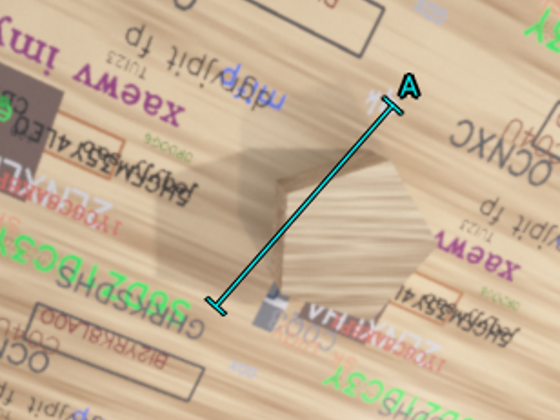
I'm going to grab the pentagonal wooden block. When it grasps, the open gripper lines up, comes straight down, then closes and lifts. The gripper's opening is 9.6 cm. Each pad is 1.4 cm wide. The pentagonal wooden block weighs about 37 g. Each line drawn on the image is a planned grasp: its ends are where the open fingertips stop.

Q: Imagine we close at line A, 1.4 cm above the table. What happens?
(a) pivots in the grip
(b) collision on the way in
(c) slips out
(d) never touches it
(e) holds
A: c
